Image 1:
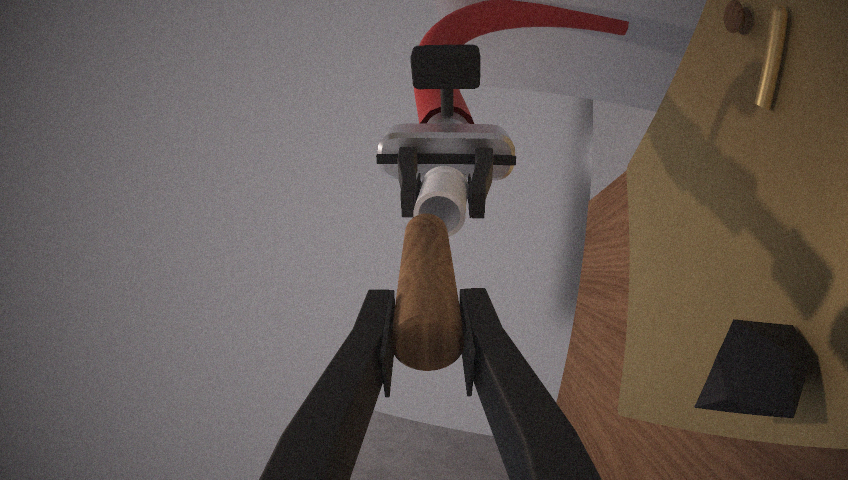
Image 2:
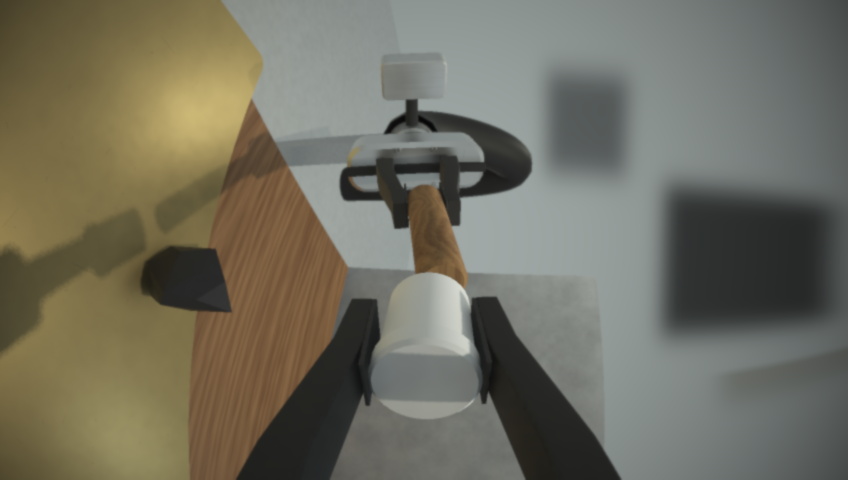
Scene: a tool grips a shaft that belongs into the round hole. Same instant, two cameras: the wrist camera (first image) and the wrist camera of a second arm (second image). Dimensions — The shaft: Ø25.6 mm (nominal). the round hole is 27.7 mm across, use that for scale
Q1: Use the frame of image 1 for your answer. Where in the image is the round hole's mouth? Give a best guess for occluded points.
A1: [439, 215]
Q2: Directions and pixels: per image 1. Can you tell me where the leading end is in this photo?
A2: [426, 232]
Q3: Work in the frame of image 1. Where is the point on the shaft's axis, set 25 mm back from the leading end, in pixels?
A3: [426, 249]
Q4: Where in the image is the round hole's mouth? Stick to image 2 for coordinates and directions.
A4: [429, 308]
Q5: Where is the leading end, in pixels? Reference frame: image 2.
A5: [442, 283]
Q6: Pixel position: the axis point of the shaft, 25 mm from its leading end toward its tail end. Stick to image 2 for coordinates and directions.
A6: [436, 256]
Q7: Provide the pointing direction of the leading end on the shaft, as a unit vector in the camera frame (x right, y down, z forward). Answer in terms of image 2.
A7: [0.09, 0.49, -0.87]
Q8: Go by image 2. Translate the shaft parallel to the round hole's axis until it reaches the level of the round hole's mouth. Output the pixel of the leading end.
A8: [442, 308]
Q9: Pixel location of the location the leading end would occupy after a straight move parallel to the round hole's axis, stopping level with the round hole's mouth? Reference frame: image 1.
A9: [430, 215]
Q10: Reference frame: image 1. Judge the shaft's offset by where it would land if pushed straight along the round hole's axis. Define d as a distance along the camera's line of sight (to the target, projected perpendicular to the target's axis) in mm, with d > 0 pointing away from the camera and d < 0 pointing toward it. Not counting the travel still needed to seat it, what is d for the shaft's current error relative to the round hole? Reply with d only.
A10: 2
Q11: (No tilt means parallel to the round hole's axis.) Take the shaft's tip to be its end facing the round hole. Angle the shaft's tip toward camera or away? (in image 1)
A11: toward
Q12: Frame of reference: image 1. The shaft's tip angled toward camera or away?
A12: away
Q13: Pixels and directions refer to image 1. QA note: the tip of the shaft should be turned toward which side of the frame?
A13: Right
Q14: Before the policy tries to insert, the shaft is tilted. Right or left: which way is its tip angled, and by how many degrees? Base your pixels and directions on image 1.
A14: Left, 6 degrees
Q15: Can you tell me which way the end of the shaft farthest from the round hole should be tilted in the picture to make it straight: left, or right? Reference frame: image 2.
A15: Right
